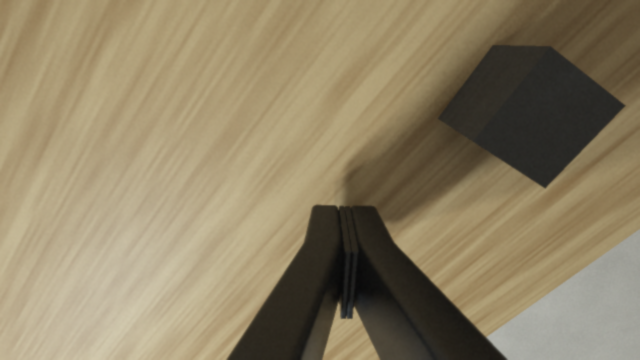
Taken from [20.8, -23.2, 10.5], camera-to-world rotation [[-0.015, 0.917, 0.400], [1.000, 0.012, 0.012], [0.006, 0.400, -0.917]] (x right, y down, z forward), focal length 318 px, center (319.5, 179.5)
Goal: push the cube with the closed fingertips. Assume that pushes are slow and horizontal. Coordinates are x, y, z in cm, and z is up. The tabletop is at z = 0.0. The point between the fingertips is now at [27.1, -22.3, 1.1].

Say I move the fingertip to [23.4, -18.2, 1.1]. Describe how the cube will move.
It slides along with almost no turn.
